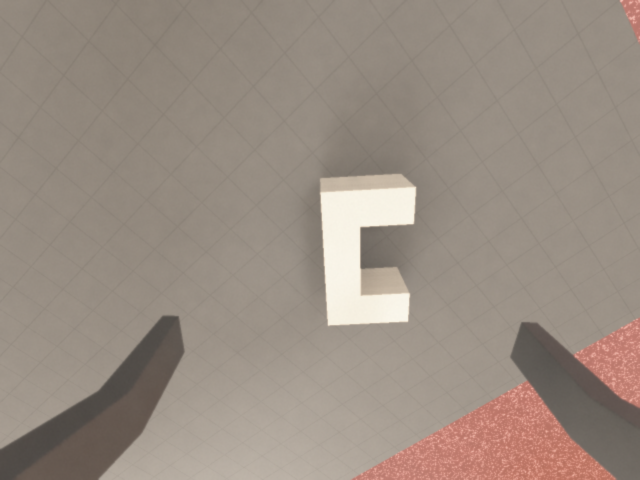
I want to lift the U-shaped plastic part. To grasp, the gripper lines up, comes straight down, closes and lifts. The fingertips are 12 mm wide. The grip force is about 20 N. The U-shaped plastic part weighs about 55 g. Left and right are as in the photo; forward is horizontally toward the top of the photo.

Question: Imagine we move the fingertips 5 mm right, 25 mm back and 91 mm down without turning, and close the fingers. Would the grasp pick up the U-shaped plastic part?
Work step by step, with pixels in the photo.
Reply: Open fingertips: (261, 261) and (421, 264)
Their height above the table: 13 mm
Way in: clear.
The fingers overlap it by 16 mm from their tips.
Width at the pads: 17 mm
Once gripped, the pads press on it head-on.
Weight: about 55 g
Center of mass: (356, 250), 12 mm horizontally from the middle of where it's gripped
The pads can hold that.
Answer: Yes
